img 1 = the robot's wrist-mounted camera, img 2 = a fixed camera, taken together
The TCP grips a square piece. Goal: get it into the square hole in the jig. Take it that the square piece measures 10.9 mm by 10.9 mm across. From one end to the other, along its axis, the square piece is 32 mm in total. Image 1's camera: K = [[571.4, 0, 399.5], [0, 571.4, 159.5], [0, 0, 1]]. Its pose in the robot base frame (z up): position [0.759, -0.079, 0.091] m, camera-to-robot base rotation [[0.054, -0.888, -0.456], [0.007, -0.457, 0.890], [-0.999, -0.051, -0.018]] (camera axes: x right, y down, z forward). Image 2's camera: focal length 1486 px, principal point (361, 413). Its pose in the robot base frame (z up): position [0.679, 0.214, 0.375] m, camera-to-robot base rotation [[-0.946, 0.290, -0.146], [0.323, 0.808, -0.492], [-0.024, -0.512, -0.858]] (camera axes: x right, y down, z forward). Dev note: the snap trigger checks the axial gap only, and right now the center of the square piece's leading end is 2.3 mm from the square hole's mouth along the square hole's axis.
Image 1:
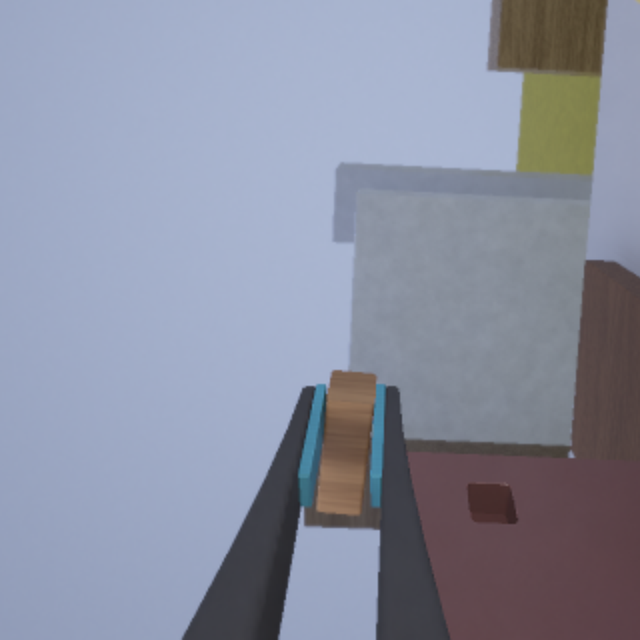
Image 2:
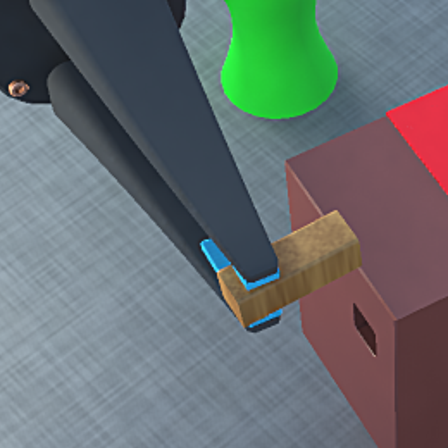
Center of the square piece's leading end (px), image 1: (340, 494)
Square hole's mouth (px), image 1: (491, 502)
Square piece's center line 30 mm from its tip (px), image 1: (352, 392)
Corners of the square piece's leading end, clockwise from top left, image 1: (321, 474), (364, 478), (361, 515), (315, 511)
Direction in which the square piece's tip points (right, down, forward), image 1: [-0.11, 0.96, 0.27]
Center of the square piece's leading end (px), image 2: (349, 238)
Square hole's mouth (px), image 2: (364, 330)
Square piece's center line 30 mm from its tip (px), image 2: (236, 296)
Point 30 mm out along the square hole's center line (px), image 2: (260, 380)
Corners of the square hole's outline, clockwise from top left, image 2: (353, 301), (375, 333), (376, 358), (354, 326)
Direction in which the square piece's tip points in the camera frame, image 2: [0.86, -0.47, 0.19]
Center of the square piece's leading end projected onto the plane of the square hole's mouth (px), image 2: (357, 234)
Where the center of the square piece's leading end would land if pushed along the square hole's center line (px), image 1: (340, 501)

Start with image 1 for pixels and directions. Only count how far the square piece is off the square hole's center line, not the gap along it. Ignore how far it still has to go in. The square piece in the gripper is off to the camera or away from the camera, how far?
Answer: To the camera, 5.4 mm.

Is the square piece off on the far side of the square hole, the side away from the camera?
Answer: No

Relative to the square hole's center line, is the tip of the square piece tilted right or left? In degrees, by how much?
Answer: Left, 3°

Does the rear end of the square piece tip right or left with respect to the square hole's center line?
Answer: Right

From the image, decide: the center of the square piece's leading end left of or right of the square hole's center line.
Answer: Left

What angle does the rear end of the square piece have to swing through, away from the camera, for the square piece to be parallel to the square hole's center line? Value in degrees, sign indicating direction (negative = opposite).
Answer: -1
